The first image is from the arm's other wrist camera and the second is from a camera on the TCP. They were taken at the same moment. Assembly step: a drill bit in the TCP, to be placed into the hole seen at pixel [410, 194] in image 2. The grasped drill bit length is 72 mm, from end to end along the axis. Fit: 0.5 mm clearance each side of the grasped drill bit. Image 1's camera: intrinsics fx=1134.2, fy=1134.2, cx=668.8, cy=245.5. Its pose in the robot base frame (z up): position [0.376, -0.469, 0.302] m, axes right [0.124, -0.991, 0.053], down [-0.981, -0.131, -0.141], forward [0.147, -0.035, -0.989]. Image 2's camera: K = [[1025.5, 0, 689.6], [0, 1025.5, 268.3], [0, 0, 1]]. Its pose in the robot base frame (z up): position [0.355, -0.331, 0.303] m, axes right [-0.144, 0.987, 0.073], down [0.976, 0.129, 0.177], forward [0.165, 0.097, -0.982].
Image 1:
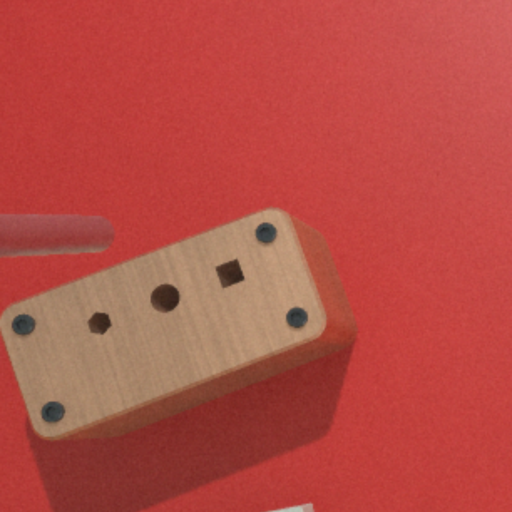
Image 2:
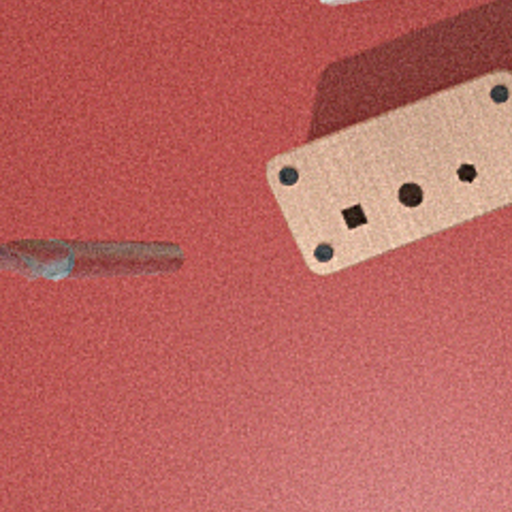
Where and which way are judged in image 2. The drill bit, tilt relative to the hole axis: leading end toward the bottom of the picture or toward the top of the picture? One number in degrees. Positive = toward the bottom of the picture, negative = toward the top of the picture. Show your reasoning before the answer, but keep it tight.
Leading end at [168, 257]
30 mm back along its center line: [61, 259]
If it were straight, that would be at [66, 297]
The difference has a component of 37.9 px toward the top of the picture
At about 7.94 px/mm, that's 37.9 / 7.94 = 4.8 mm
Its back end leans asin(4.8 / 30) = 9° that way, so its leading end points toward the bottom of the picture
Final answer: 9

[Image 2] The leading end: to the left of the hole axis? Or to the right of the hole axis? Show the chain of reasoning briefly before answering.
Leading end at [168, 257], hole at [410, 194]
Gap along the axis ≈ 80.6 mm
Pushed straight in, it lands at [317, 199]
Its miss has a component of 93.5 px to the left
Scale that way ≈ 4.41 px/mm
Offset = 93.5 / 4.41 = 21.2 mm
Final answer: left

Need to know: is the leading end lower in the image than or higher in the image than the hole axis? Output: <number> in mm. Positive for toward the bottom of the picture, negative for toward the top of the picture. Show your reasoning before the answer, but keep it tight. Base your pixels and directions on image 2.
Leading end at [168, 257], hole at [410, 194]
Gap along the axis ≈ 80.6 mm
Pushed straight in, it lands at [317, 199]
Its miss has a component of 4.0 px toward the bottom of the picture
Scale that way ≈ 4.32 px/mm
Offset = 4.0 / 4.32 = 0.9 mm
Final answer: 0.9
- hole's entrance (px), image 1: [165, 298]
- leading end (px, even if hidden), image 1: [97, 233]
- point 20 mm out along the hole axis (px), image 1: [124, 288]
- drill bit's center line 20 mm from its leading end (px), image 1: [25, 235]
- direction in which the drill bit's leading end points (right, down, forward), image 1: [-0.06, -0.02, 1.00]
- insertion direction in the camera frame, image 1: [-0.05, 0.14, 0.99]
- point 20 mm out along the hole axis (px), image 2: [392, 204]
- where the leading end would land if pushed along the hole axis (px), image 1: [269, 292]
